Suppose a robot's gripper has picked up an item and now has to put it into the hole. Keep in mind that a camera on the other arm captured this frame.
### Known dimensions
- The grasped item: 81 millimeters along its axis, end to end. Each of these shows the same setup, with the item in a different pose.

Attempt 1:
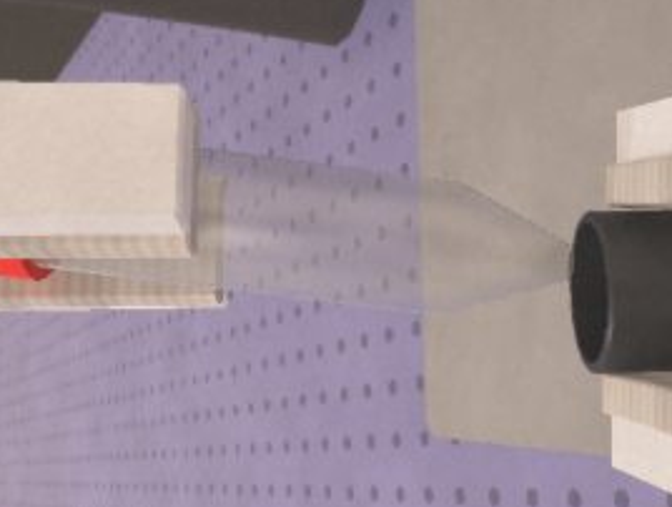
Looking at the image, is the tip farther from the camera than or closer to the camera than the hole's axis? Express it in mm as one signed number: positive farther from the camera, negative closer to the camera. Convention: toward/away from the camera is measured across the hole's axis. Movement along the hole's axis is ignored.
1.6

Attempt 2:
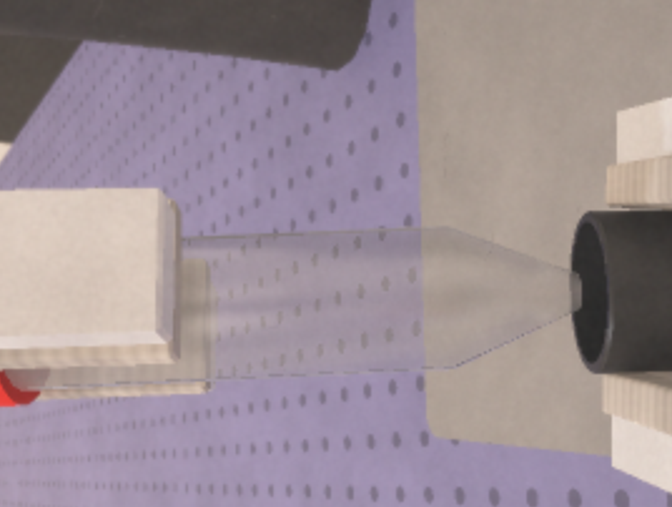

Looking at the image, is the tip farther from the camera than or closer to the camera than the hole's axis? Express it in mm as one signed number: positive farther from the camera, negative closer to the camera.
-6.3

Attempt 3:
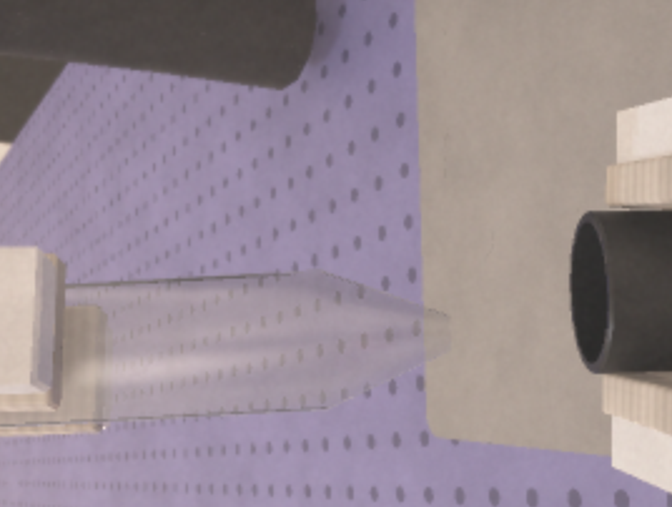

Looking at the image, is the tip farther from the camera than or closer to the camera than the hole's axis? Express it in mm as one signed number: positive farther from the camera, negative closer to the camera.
-2.1

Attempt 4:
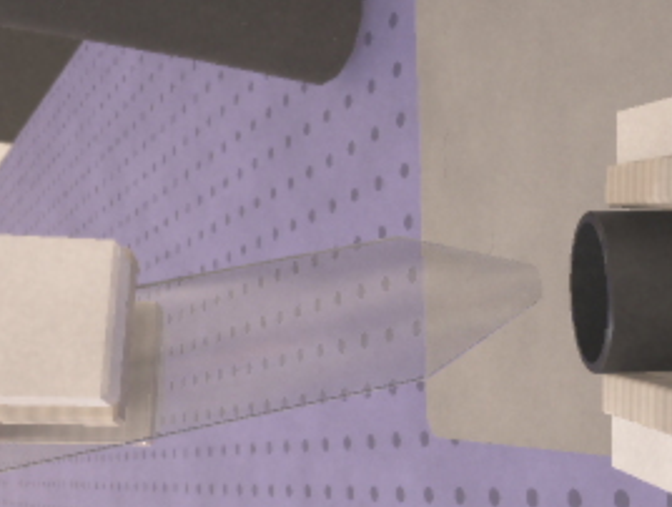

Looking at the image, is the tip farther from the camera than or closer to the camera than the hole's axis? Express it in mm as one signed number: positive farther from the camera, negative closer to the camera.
-6.5

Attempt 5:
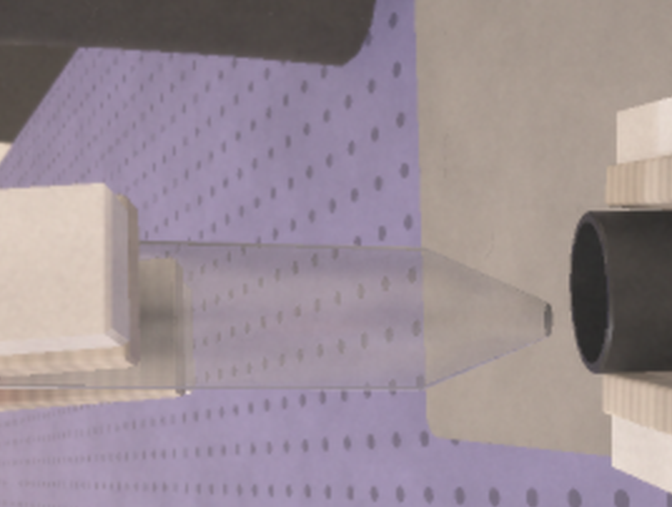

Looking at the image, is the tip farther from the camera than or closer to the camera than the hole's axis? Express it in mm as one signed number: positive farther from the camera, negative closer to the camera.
-3.0

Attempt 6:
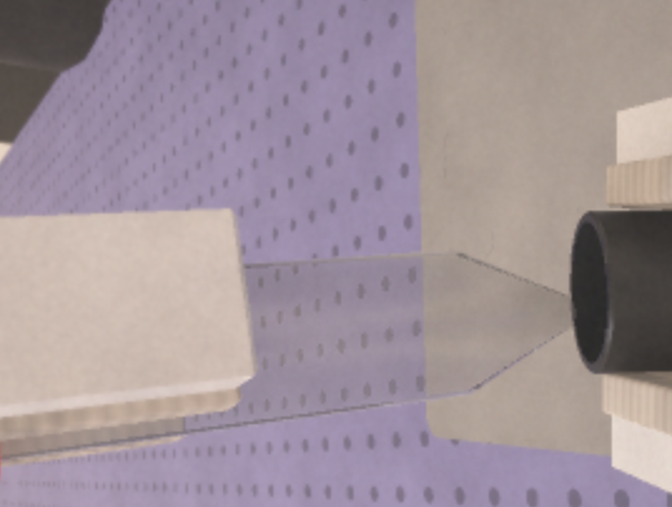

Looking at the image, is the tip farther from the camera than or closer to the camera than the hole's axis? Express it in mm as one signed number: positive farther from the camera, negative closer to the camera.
-0.6
